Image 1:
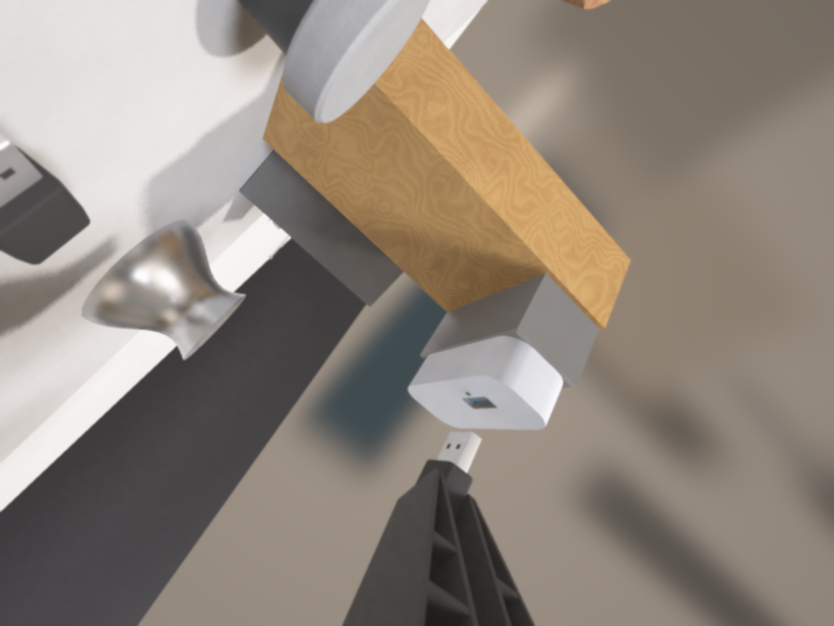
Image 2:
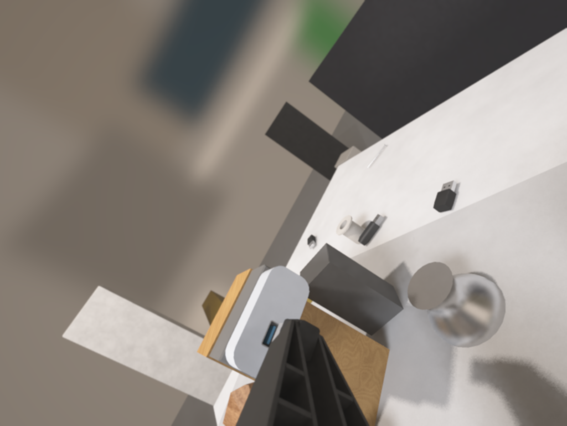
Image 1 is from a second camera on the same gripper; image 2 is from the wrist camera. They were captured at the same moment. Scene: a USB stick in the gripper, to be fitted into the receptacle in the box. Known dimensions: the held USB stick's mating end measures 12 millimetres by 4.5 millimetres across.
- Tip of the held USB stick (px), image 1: [465, 434]
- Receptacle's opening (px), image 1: [479, 403]
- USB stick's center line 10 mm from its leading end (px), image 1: [452, 462]
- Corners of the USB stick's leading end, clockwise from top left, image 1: [450, 430], [472, 430], [482, 438], [459, 438]
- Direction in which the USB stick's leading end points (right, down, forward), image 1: [0.47, -0.73, 0.50]
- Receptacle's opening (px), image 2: [270, 334]
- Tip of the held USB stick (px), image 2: [278, 335]
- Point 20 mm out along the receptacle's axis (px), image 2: [286, 335]
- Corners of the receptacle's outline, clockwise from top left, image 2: [271, 320], [279, 325], [269, 348], [261, 343]
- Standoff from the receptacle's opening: 12.1 mm
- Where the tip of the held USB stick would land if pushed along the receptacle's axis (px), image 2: [269, 334]
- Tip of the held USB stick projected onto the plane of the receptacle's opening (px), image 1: [481, 403]

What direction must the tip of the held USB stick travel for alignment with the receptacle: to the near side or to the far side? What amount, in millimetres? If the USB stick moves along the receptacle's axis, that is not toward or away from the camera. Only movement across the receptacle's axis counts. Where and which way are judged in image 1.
0.3 mm to the far side

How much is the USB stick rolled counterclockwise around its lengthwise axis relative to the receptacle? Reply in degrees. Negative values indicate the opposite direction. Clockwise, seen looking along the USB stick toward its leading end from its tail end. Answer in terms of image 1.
0.0

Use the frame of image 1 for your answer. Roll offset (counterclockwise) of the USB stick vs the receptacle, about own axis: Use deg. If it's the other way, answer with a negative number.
0.0

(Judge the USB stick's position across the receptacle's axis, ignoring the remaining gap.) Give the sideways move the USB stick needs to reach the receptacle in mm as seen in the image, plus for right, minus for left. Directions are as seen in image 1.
-0.7 mm

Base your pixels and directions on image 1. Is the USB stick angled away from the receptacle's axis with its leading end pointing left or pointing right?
Left
